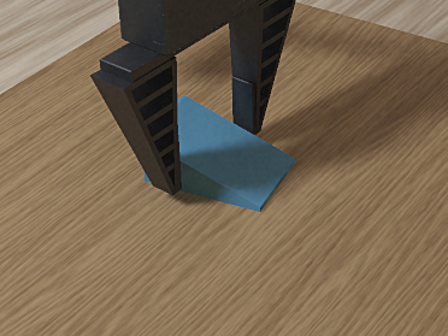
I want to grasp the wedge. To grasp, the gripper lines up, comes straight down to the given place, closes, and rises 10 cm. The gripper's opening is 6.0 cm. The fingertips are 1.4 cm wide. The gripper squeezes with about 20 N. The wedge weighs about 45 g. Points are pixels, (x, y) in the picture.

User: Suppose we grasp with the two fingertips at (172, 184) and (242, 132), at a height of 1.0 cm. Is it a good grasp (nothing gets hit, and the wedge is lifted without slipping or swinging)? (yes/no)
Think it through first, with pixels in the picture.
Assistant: Way in: clear.
The fingers overlap it by 1.3 cm from their tips.
Width at the pads: 5.1 cm
Once gripped, the pads press on it about 10° from head-on.
Weight: about 45 g
Center of mass: (204, 153), 0.4 cm horizontally from the middle of where it's gripped
The pads can hold that.
Answer: yes
